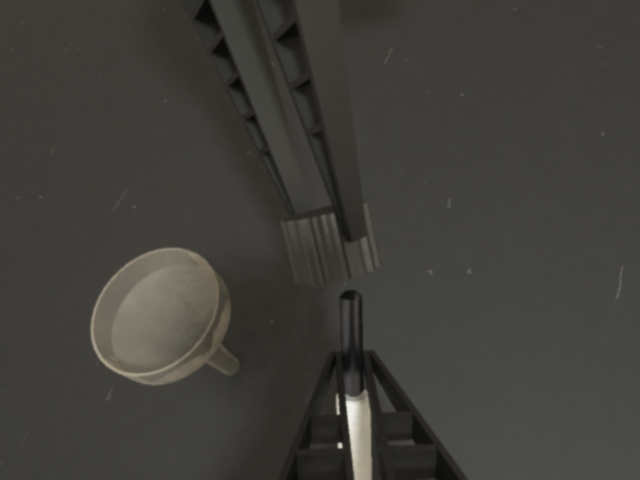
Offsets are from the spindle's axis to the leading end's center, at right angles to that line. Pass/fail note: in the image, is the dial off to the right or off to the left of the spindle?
Off to the left

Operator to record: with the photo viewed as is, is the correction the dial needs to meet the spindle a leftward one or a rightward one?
Rightward

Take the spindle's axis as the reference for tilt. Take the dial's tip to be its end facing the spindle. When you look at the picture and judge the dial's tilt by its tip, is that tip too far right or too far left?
The tip is too far right.
